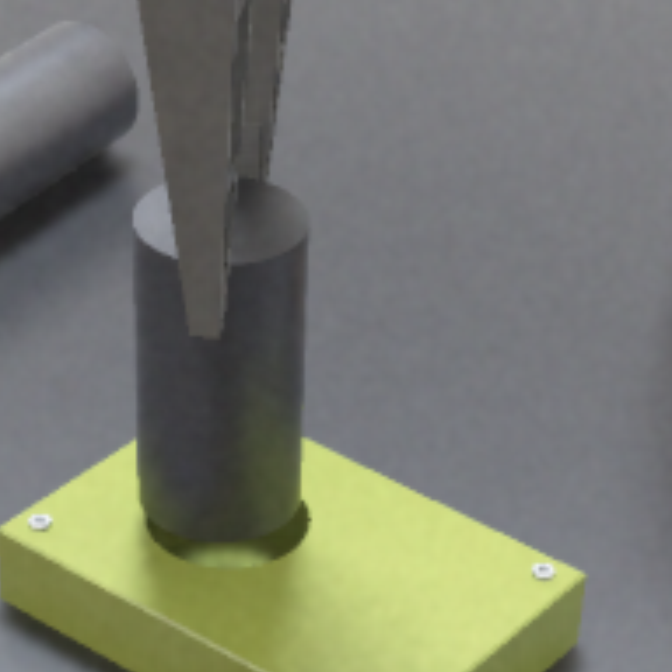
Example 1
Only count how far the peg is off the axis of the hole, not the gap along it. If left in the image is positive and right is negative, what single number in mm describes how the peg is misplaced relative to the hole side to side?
+1.5 mm
